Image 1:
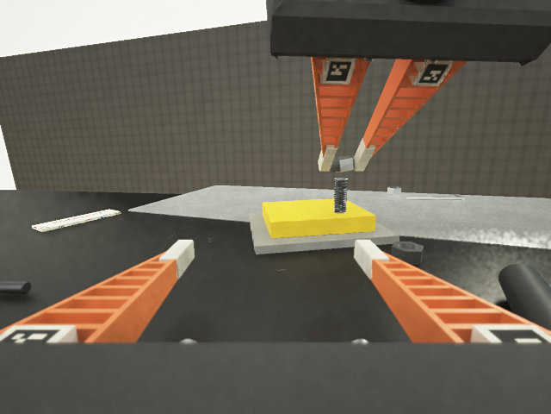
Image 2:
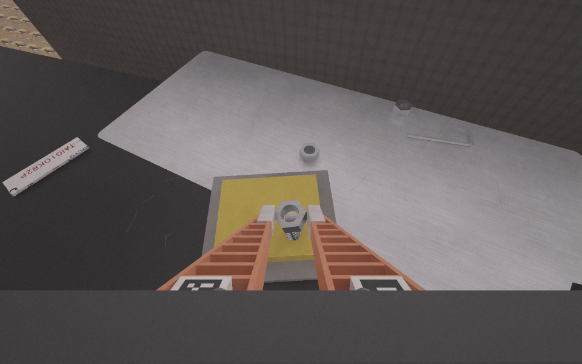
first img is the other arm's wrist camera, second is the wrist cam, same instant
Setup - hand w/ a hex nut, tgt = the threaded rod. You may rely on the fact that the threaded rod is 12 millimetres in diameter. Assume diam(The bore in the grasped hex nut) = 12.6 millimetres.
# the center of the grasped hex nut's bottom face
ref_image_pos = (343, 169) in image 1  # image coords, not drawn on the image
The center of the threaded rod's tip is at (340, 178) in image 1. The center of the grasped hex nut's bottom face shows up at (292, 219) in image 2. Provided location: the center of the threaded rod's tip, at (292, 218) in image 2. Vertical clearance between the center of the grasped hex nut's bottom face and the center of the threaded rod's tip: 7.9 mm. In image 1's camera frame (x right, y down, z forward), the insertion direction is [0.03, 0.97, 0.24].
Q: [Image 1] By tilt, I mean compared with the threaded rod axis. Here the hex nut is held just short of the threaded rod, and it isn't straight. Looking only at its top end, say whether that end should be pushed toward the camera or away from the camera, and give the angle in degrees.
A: Away from the camera, 4.3°

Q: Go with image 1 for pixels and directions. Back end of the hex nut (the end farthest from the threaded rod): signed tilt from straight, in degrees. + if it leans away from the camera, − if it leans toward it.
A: -4.3°

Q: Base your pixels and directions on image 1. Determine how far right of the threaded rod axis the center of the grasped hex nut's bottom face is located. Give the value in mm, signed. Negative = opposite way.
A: +2

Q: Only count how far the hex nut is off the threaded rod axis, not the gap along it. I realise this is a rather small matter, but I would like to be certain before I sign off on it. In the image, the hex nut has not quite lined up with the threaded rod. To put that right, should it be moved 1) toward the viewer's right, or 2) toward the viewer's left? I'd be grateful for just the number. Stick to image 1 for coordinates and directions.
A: 2

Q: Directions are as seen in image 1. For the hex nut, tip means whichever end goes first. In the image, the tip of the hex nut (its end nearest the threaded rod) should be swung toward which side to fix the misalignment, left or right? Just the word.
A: left

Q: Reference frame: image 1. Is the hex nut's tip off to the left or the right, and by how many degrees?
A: The right, 7.5°

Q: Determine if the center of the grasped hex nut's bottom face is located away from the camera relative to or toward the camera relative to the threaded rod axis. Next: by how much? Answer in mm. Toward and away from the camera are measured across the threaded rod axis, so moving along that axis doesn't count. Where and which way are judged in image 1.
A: toward, 4 mm

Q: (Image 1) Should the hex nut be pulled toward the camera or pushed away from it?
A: pushed
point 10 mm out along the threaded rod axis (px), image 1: (341, 166)
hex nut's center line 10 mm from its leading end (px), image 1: (341, 158)
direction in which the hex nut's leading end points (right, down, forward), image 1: [0.17, 0.94, 0.28]
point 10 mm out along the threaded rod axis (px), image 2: (291, 212)
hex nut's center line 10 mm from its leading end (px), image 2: (289, 213)
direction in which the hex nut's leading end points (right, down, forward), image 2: [0.18, 0.51, 0.84]
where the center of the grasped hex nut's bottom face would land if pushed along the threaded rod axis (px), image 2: (292, 223)
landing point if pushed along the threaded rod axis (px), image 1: (342, 178)

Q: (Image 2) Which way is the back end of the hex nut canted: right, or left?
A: It's canted left.

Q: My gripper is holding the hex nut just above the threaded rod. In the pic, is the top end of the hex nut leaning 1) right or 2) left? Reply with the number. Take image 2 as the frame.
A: 2
